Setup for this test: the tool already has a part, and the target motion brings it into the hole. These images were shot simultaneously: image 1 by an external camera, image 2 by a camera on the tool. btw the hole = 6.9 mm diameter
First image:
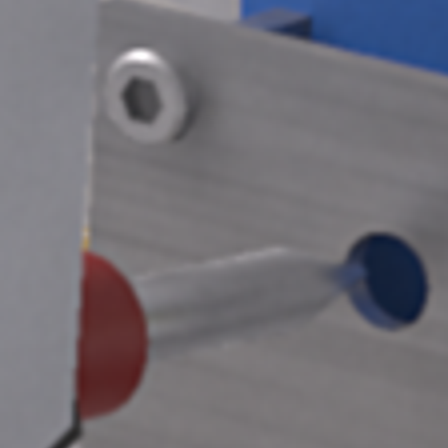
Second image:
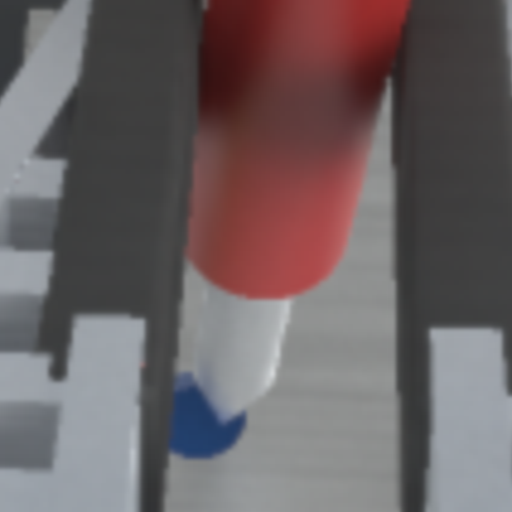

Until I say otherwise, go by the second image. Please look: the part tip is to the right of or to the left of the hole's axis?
right

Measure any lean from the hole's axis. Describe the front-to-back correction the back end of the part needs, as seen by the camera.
Leaning away from the camera

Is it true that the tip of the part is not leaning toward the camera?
Yes

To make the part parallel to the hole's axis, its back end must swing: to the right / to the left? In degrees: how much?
left, 3°

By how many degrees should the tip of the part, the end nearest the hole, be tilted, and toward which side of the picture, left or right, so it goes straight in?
3° to the right
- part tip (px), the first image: (361, 273)
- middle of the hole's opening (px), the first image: (386, 281)
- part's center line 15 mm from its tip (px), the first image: (222, 303)
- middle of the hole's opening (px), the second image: (197, 414)
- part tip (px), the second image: (223, 417)
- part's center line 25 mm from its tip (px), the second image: (256, 251)
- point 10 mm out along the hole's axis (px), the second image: (200, 341)
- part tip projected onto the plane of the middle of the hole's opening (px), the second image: (223, 418)
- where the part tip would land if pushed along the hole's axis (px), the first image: (363, 272)

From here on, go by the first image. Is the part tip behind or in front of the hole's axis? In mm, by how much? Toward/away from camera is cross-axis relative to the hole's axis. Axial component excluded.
behind, 2 mm

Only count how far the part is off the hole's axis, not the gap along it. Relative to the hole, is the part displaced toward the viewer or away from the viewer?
Away from the viewer
